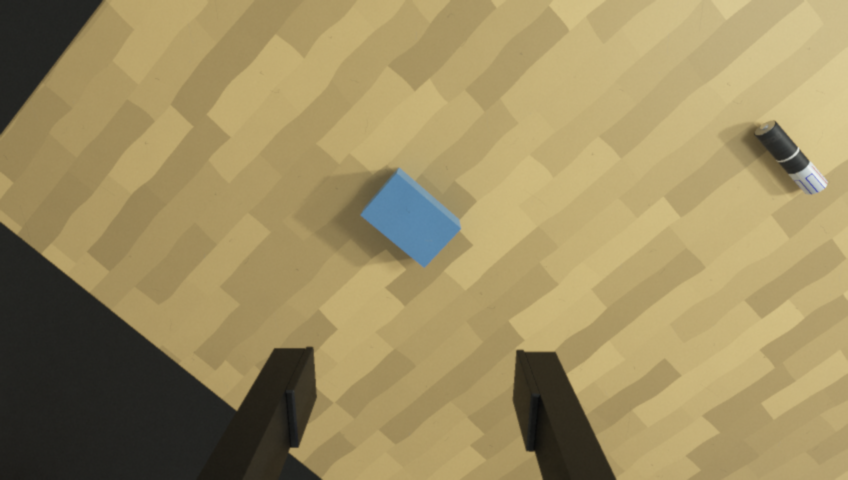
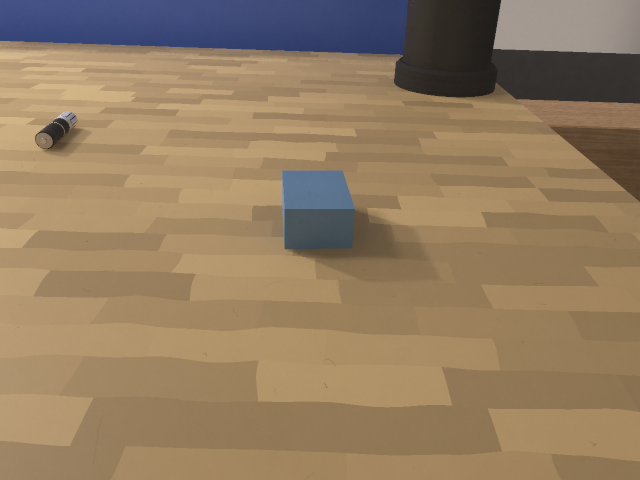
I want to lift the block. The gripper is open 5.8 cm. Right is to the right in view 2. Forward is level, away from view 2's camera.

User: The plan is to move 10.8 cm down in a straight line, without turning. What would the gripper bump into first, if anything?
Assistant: Nothing
